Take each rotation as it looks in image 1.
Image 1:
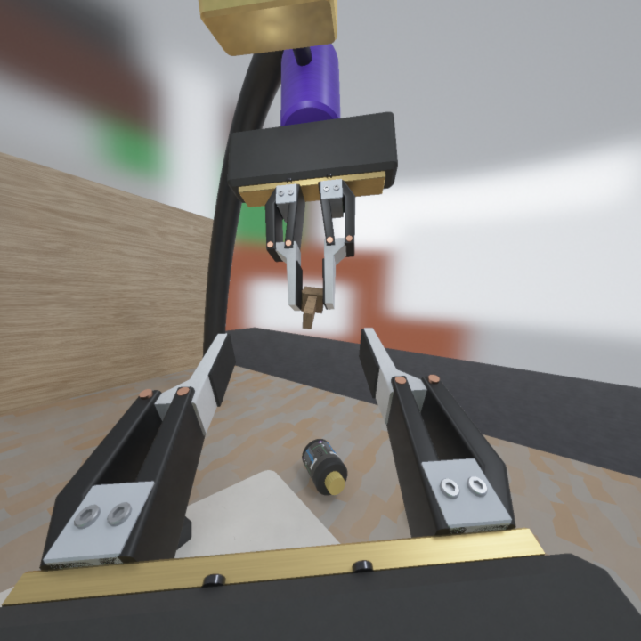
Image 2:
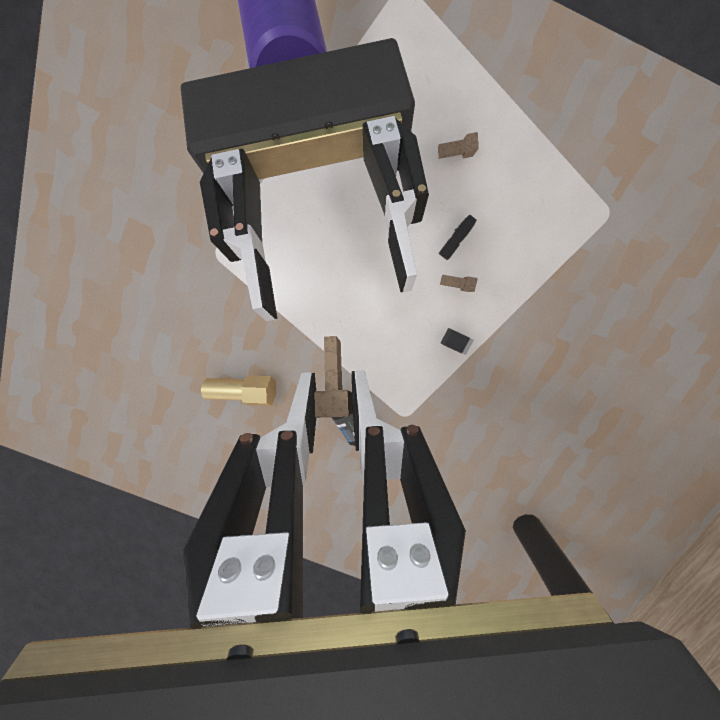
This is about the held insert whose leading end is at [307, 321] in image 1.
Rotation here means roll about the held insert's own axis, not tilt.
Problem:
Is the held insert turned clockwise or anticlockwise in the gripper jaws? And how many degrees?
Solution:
10° clockwise
